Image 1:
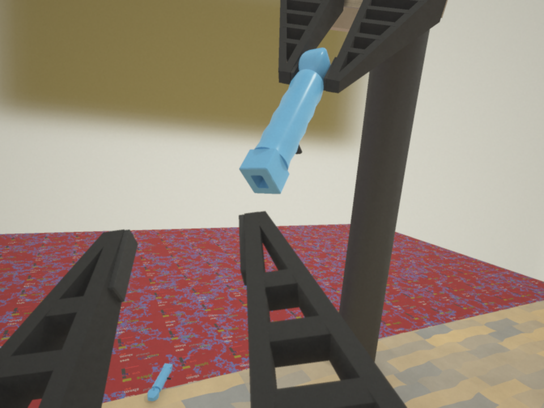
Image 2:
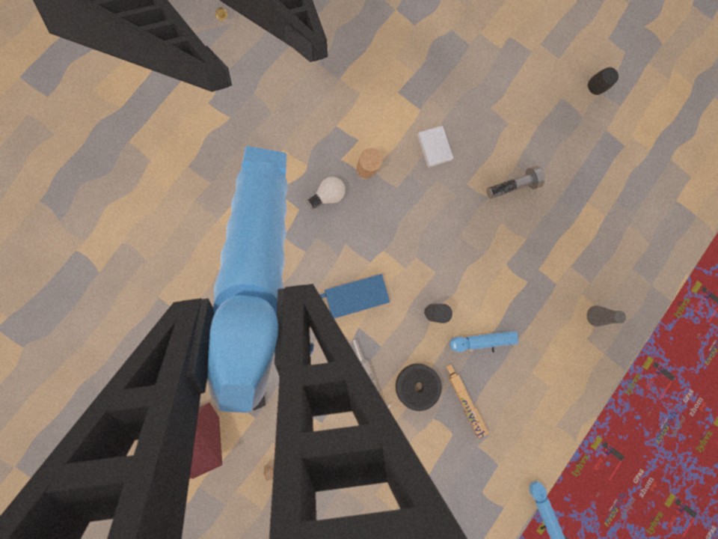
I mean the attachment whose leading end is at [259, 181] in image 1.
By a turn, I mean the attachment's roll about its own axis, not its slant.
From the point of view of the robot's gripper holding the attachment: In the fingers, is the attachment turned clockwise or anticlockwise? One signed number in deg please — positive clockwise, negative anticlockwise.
20

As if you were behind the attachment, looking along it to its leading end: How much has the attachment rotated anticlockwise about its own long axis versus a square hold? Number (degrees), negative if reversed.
-20

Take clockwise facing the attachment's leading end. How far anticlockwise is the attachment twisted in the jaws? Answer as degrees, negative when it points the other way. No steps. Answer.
20

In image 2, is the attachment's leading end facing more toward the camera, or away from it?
away
